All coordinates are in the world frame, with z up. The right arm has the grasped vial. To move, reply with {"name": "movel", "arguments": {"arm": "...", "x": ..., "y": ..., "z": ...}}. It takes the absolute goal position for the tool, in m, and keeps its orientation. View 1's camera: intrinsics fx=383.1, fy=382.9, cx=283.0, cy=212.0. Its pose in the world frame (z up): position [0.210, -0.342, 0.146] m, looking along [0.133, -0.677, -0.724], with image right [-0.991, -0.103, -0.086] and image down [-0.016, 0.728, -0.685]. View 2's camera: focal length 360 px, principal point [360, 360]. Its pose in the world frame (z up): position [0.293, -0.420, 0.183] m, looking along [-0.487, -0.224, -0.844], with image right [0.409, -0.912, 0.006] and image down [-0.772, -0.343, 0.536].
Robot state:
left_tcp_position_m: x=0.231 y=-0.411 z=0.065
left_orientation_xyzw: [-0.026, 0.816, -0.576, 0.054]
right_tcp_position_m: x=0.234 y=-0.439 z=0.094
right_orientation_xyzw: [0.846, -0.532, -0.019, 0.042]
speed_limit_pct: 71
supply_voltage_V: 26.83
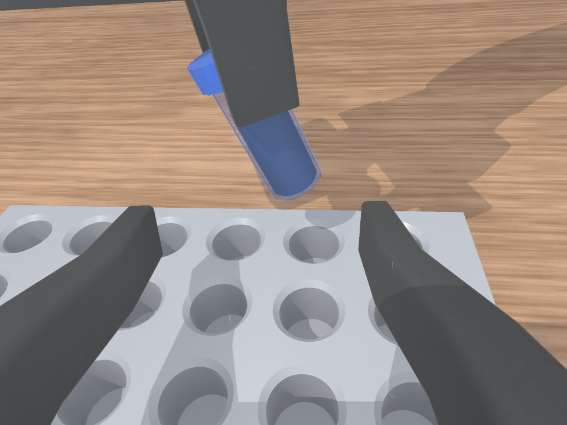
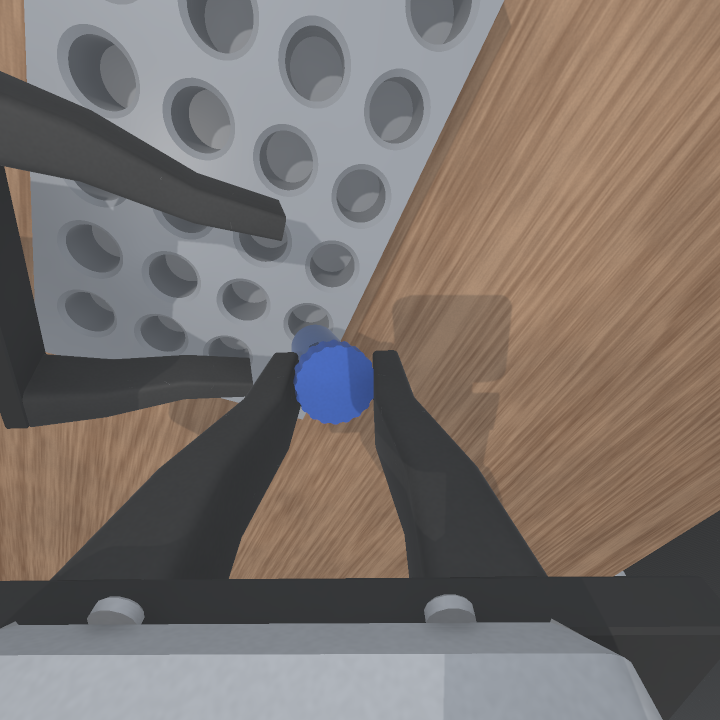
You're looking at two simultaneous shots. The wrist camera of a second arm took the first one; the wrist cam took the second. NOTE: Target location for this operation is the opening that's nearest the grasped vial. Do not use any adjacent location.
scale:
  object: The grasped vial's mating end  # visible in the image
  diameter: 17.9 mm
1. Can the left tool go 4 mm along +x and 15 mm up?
{"name": "movel", "arguments": {"arm": "left", "x": 0.235, "y": -0.411, "z": 0.080}}

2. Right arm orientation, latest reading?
[0.846, -0.532, -0.019, 0.042]
